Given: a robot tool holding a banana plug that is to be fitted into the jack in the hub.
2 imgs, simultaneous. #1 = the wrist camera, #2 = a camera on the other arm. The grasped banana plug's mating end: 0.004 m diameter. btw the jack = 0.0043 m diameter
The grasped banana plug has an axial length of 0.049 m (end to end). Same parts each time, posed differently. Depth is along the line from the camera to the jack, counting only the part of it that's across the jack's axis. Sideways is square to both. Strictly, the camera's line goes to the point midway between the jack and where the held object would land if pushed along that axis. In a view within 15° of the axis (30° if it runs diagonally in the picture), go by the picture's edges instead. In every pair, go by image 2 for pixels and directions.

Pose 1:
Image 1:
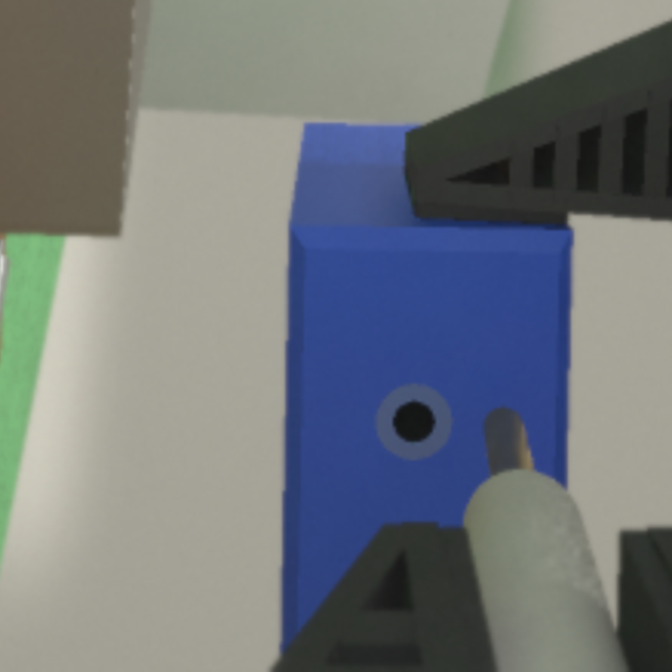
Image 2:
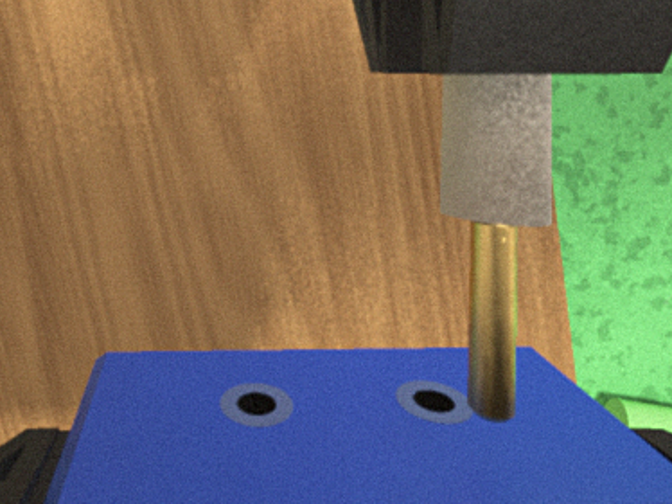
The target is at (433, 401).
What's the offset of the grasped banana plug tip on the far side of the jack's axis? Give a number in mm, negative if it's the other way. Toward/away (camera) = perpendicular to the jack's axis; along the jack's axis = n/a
-6.8
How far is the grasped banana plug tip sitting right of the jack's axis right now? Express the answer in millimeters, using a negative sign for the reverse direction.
5.2
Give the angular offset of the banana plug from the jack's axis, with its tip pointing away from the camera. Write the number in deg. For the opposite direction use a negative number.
-6.1
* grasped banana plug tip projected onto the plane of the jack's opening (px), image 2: (490, 454)

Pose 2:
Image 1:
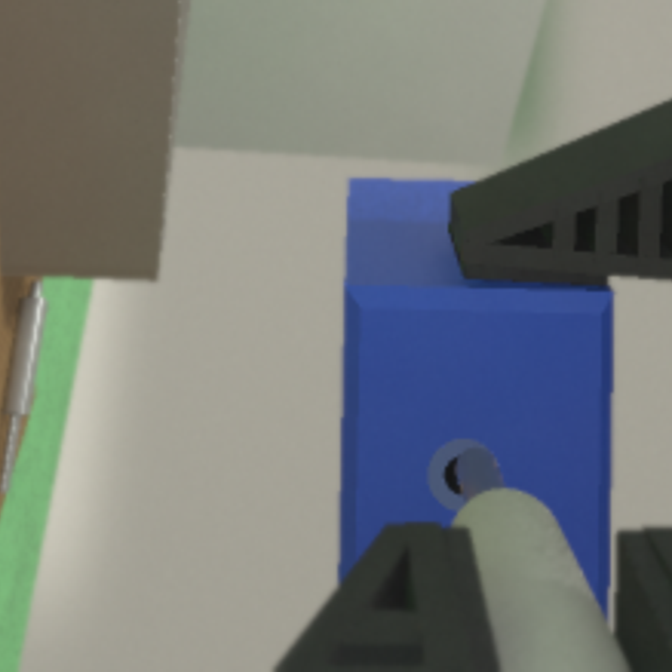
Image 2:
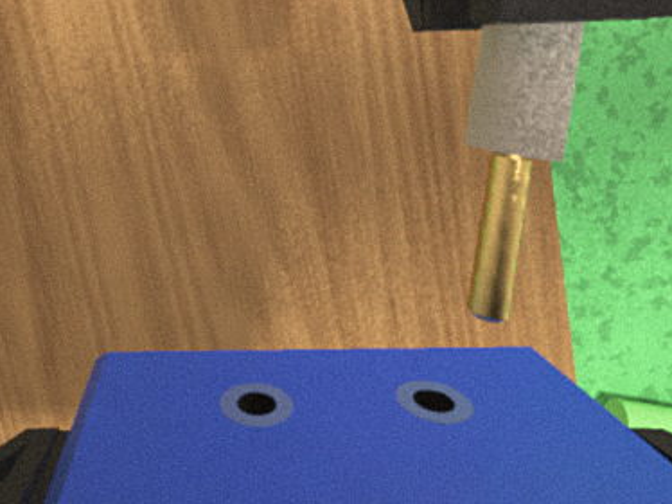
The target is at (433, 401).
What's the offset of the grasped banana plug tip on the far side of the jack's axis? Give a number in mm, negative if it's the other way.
2.4
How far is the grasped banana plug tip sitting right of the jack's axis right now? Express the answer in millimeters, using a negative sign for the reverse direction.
5.1
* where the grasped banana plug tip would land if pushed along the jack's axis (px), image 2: (485, 400)
